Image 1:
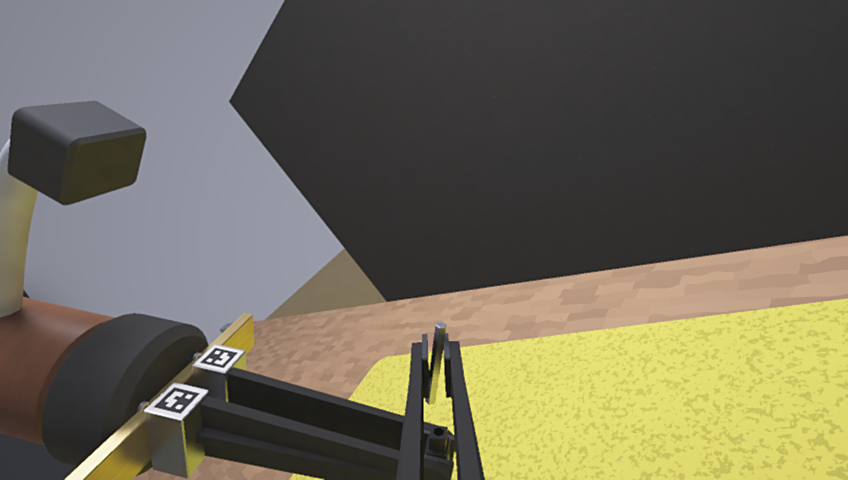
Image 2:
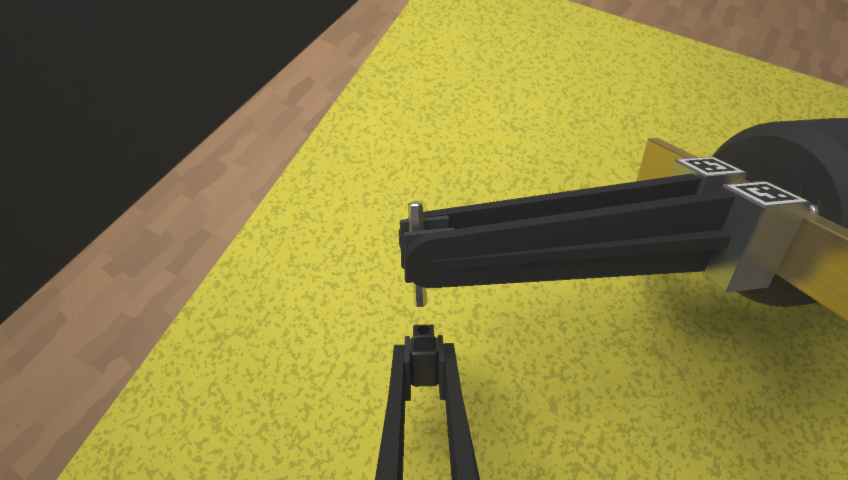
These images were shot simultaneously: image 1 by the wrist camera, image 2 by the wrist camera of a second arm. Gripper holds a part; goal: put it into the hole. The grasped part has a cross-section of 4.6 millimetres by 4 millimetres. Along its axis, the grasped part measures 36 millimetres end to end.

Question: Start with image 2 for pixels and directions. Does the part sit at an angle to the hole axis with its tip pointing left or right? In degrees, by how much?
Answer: Right, 1 degree
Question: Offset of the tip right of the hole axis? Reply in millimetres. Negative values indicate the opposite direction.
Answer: -0.8
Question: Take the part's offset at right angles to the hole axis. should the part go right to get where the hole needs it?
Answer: yes
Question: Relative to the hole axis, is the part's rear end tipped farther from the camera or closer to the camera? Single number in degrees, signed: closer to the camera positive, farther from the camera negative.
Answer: -5
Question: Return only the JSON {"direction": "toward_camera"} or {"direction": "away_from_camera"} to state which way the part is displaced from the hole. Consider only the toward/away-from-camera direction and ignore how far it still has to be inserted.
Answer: {"direction": "toward_camera"}
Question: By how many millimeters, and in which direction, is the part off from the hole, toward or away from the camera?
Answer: 4.0 mm toward the camera
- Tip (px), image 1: (430, 401)
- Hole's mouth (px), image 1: (438, 431)
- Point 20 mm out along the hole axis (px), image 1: (440, 393)
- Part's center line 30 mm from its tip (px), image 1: (439, 338)
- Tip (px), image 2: (420, 304)
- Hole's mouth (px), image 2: (423, 329)
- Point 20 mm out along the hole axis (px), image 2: (422, 284)
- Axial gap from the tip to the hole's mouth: 14.4 mm
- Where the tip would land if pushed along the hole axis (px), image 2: (421, 337)
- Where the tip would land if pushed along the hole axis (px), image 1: (429, 428)
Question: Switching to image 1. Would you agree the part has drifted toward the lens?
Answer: No
